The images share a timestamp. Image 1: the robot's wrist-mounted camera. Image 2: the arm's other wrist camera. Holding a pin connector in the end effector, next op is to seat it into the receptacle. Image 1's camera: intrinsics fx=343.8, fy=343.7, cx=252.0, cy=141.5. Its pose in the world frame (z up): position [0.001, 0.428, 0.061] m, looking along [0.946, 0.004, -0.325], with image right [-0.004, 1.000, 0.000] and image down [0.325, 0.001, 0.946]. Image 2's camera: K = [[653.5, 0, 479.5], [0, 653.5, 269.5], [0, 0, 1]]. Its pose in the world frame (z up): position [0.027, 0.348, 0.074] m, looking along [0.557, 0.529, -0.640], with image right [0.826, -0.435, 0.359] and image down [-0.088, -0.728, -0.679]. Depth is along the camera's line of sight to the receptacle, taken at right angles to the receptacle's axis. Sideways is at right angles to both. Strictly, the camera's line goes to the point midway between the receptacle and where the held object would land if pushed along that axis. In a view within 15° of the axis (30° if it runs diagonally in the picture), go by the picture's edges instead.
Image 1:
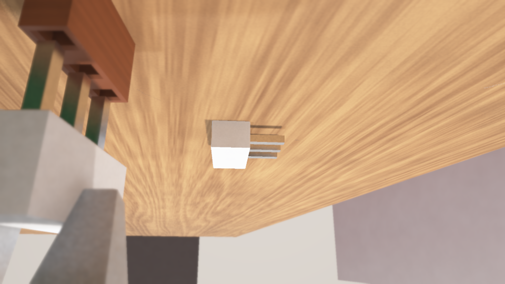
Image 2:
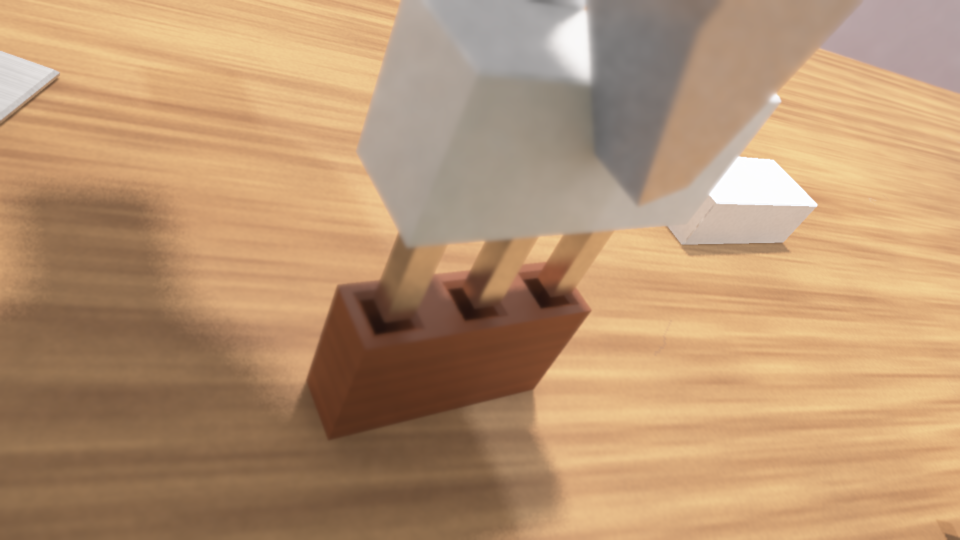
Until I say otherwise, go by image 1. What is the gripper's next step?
It's lined up and straight, so guide it straight in.
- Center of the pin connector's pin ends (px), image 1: (80, 76)
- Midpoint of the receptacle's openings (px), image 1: (83, 71)
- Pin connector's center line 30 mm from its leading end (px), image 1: (55, 205)
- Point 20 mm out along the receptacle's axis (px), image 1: (68, 153)
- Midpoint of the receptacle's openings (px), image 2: (475, 298)
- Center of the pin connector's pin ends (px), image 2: (480, 295)
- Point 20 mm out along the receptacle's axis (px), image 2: (542, 175)
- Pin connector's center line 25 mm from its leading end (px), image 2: (570, 130)
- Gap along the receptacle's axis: 1.2 mm
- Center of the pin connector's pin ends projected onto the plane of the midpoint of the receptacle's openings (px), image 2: (477, 302)
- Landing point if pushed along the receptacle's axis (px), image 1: (80, 71)
